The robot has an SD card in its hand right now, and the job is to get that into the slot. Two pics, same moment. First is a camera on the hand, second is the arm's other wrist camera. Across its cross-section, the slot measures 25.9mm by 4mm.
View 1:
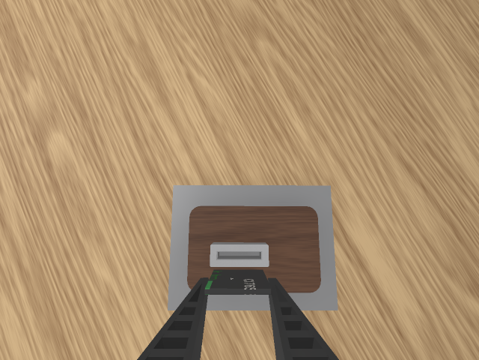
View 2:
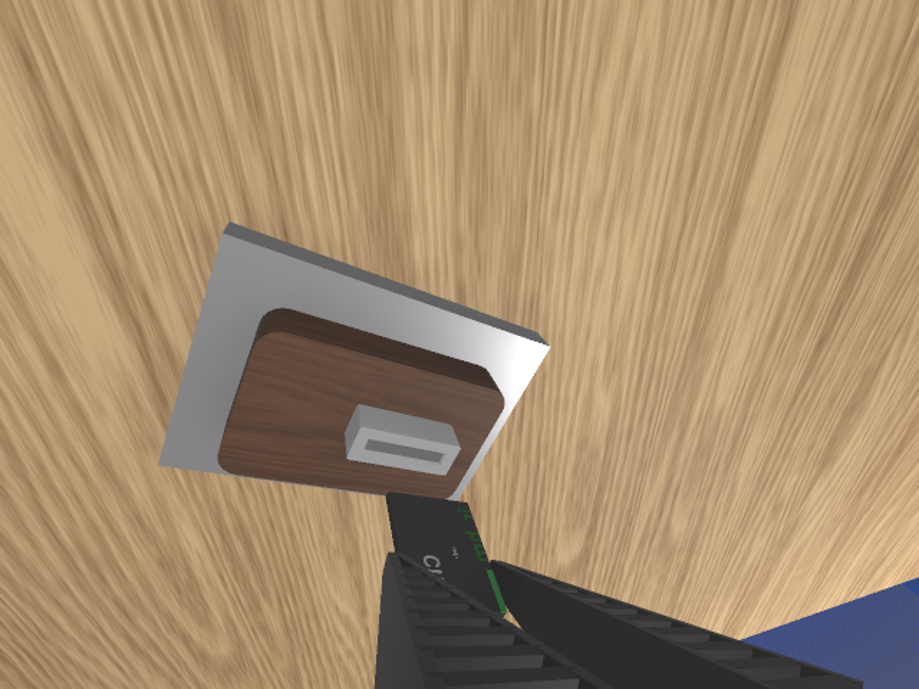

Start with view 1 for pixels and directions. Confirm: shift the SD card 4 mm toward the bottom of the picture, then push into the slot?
Not yet. That move goes the wrong way. Move the SD card 4 mm toward the top of the picture. Then slide it straight in.
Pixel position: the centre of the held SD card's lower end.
(238, 271)
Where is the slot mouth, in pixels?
(239, 255)
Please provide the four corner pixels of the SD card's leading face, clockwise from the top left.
(213, 269), (262, 269), (262, 273), (213, 273)
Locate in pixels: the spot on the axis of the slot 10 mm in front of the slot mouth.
(239, 258)
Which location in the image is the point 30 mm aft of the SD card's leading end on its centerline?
(238, 290)
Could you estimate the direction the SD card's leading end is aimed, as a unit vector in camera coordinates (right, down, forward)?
[0.00, 0.16, 0.99]
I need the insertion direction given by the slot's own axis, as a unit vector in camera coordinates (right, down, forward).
[0.00, 0.16, 0.99]
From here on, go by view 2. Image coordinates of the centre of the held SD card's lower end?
(427, 499)
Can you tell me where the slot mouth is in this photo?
(405, 452)
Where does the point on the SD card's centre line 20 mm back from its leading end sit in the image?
(445, 564)
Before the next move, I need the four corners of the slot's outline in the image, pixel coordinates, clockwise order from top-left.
(369, 440), (444, 455), (439, 464), (364, 450)
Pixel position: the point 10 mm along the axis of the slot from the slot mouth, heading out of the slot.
(411, 475)
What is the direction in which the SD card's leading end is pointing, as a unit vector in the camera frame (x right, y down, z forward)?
[-0.27, -0.48, 0.84]
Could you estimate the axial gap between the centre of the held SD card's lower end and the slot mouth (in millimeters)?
23 mm
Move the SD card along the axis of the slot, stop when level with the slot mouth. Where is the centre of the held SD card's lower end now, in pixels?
(412, 443)
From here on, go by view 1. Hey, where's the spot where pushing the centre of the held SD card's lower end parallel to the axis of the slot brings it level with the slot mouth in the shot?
(238, 262)
